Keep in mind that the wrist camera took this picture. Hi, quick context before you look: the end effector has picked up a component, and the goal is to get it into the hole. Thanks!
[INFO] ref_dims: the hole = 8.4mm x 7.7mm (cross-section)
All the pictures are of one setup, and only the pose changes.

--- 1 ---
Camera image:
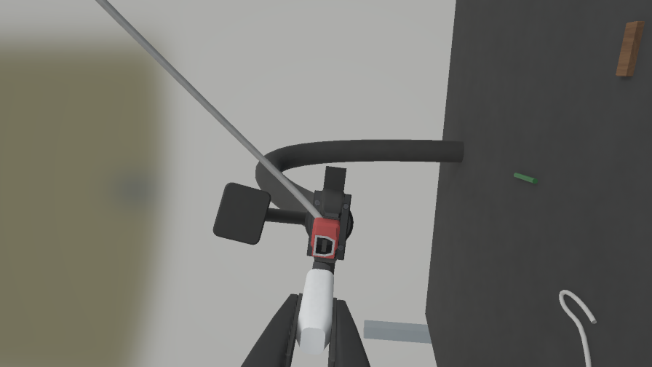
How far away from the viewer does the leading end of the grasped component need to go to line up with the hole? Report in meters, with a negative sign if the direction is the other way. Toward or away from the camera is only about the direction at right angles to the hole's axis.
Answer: 0.0000
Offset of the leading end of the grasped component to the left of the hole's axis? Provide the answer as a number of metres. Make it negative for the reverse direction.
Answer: 0.0000
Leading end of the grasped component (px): (321, 271)
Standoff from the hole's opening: 0.0289 m

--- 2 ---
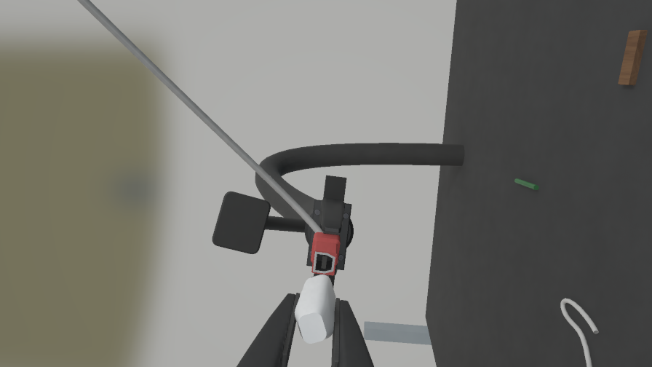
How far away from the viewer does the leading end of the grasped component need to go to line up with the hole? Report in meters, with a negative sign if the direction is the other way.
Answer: 0.0015
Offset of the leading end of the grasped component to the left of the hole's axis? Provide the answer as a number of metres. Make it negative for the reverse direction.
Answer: -0.0001
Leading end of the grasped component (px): (322, 283)
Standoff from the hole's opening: 0.0249 m

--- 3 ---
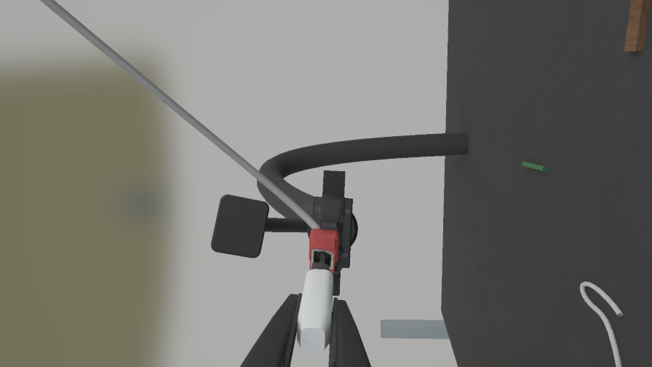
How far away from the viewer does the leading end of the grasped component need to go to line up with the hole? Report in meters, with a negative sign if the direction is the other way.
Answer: 0.0001
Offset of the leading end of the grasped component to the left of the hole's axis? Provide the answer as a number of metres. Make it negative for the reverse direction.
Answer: 0.0000
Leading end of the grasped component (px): (320, 271)
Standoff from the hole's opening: 0.0115 m
